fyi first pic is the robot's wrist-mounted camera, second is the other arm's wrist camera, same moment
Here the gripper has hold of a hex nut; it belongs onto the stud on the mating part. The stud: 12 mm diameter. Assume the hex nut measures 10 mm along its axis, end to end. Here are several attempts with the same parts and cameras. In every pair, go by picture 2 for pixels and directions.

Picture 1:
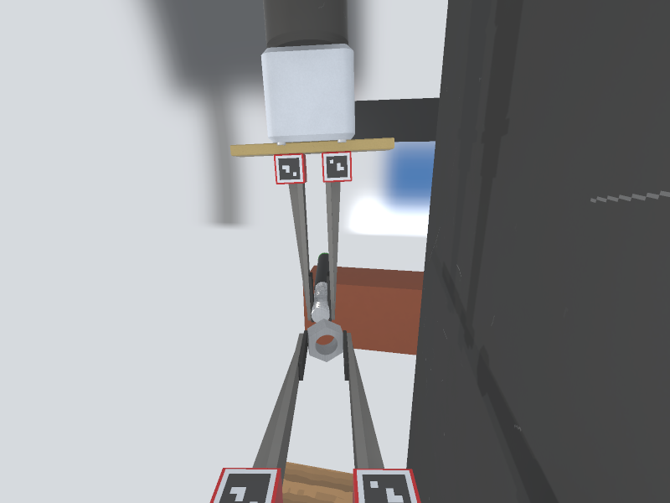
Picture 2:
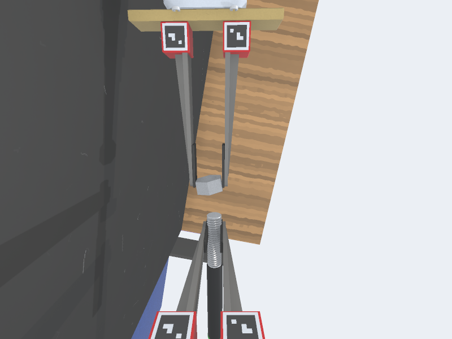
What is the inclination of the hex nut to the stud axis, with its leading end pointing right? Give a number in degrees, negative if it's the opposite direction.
9
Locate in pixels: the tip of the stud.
[214, 214]
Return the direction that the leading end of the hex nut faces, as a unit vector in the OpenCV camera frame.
[0.16, 0.96, 0.22]
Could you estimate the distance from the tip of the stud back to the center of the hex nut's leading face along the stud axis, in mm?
18.9

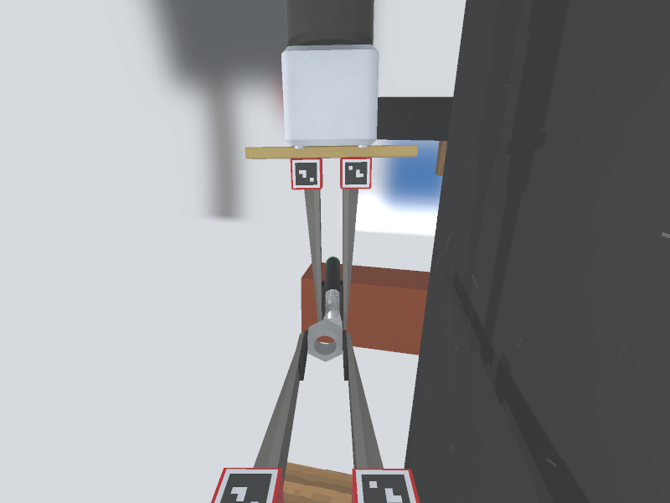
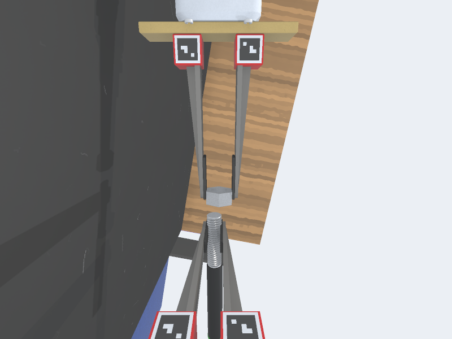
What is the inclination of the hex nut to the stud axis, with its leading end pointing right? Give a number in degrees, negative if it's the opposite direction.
-1
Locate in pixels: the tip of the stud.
[214, 214]
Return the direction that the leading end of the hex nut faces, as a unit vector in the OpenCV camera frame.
[-0.02, 0.98, 0.19]
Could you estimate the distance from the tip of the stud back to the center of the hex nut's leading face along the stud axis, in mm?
10.6

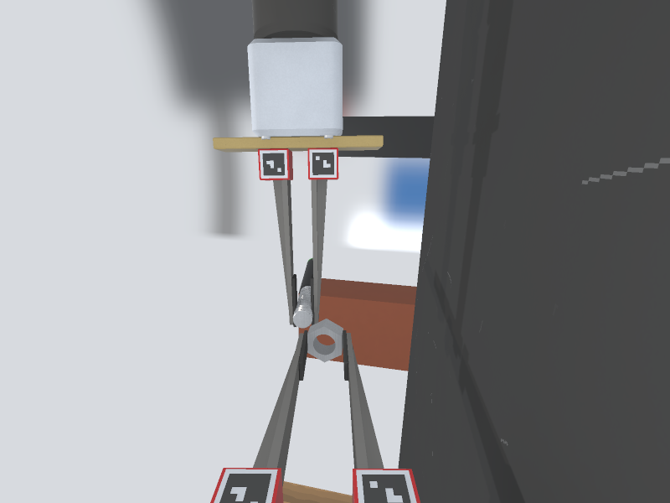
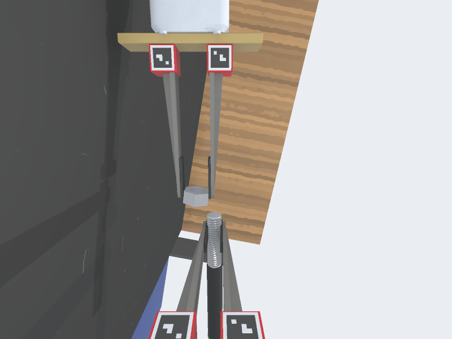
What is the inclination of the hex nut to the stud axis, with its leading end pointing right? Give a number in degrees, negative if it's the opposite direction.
-7
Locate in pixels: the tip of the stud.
[214, 214]
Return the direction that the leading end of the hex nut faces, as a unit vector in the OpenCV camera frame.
[-0.12, 0.97, 0.23]
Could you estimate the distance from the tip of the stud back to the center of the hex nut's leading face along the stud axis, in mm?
8.4

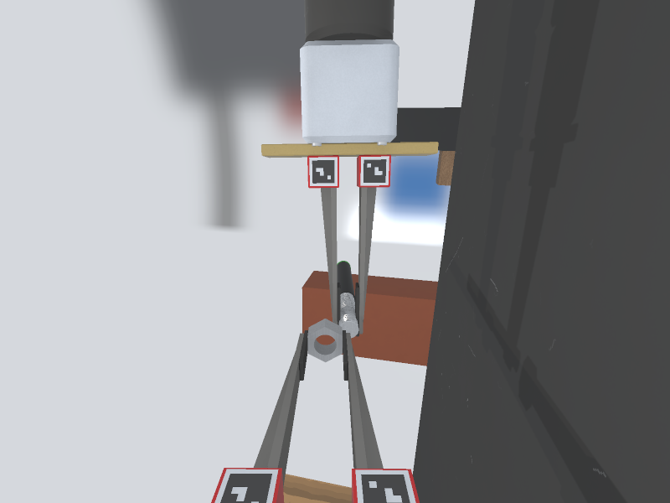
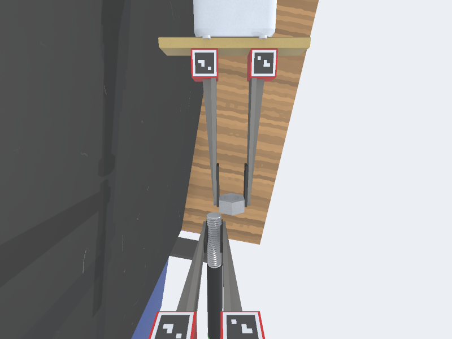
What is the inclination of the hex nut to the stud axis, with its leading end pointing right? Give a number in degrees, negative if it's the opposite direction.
0
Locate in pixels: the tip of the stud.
[214, 214]
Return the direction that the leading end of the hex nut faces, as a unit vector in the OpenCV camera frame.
[0.00, 0.97, 0.23]
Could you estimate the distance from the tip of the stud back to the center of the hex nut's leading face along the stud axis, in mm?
3.7
